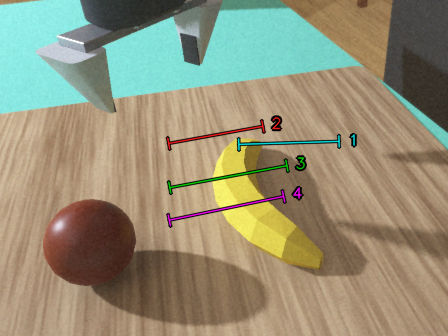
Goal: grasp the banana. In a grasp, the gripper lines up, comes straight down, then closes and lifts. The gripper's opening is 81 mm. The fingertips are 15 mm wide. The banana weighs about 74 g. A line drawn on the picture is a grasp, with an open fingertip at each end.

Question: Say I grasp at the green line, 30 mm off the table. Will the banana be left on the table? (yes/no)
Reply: yes
